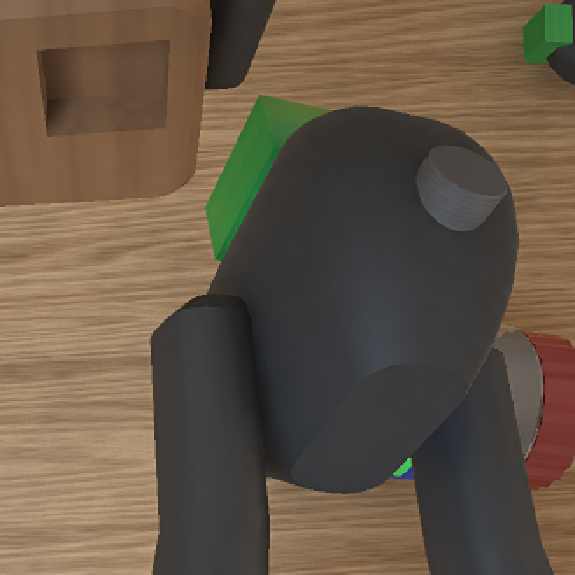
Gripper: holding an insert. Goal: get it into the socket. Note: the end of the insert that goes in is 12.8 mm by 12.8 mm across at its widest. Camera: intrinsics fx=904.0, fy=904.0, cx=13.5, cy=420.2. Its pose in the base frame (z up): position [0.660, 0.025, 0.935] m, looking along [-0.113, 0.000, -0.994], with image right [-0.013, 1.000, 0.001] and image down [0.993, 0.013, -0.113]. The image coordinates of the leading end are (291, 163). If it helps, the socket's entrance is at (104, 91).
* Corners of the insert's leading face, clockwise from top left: (260, 94), (382, 121), (319, 224), (208, 201)
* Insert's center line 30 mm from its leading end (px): (363, 399)
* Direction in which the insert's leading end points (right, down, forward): [0.01, -0.78, 0.63]
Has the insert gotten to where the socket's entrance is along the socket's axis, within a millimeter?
No
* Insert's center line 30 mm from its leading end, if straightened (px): (326, 456)
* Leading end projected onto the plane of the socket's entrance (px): (274, 15)
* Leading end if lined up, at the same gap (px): (108, 228)
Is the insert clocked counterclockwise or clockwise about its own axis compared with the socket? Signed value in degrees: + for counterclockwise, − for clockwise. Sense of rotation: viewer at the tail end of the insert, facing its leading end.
-19
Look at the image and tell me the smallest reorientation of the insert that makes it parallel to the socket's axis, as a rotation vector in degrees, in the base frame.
[0, 18, 0]
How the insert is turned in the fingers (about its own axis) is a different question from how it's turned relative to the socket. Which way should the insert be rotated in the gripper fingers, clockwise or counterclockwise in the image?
Clockwise
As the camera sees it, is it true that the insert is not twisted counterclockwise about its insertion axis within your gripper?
No
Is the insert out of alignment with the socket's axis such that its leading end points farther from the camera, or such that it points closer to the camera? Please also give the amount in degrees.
Farther, 18°
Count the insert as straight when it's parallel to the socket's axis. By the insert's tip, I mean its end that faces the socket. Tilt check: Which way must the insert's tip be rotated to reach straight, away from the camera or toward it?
The tip must be rotated 18° toward the camera.
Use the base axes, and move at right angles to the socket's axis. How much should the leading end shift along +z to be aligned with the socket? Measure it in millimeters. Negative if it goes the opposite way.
-11
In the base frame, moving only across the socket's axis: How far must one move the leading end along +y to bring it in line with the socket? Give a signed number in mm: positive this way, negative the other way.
-17
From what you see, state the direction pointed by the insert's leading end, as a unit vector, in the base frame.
[-0.84, 0.00, -0.54]
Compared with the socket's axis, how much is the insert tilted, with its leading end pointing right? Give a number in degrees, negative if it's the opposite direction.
-4
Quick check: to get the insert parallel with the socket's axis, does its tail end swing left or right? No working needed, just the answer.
Left
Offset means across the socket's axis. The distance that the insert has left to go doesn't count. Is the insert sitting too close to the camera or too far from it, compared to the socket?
Too close
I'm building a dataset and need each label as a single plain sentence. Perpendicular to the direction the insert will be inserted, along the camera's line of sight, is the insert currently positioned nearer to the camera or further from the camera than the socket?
It is positioned nearer to the camera.
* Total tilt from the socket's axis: 18°
